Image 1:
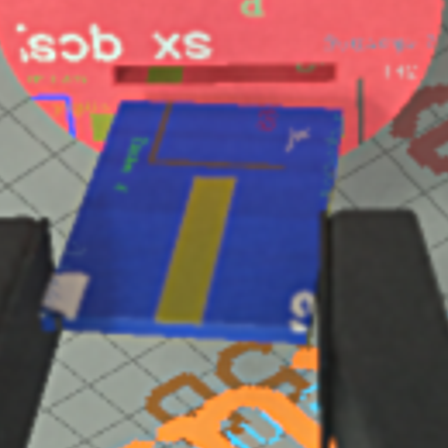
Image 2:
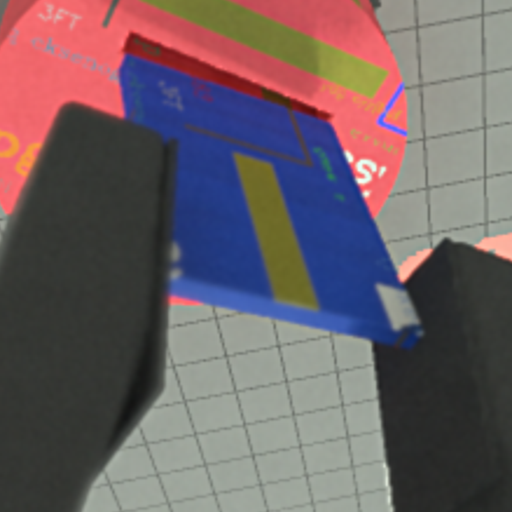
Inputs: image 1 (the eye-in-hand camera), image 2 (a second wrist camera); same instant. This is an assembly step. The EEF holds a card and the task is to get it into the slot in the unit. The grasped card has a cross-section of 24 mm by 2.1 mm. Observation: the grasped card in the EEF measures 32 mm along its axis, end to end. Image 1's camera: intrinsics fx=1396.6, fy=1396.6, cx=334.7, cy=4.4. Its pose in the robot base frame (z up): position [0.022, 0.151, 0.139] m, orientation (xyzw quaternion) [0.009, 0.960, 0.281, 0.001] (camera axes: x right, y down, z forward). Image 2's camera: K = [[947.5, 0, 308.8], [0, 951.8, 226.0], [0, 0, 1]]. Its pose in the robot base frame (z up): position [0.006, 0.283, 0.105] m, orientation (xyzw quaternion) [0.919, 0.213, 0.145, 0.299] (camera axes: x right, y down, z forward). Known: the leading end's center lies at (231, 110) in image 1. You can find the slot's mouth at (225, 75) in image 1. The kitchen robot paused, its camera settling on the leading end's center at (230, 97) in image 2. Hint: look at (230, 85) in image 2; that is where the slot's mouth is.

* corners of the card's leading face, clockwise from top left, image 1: (120, 98), (343, 107), (343, 122), (122, 114)
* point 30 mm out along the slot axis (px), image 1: (203, 266)
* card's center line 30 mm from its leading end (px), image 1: (177, 314)
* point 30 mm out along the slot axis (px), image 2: (256, 261)
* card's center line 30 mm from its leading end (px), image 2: (291, 297)
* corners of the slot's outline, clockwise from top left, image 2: (129, 32), (332, 115), (321, 132), (120, 52)
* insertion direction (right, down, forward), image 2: [-0.14, -0.61, 0.78]
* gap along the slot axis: 5.0 mm
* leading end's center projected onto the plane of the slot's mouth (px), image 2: (226, 73)
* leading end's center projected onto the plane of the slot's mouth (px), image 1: (234, 83)

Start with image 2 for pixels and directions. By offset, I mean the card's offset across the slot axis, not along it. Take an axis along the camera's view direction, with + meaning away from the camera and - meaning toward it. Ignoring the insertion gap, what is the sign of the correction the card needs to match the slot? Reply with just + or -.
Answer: +

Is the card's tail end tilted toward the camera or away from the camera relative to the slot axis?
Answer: away

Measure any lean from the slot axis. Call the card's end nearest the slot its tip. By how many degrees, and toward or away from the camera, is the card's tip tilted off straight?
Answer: 3 degrees, toward the camera.

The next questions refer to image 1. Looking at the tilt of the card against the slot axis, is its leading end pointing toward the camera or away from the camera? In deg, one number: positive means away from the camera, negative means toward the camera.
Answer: -1

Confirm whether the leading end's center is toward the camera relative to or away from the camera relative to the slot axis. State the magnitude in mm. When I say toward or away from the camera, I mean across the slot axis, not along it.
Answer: away, 0.9 mm
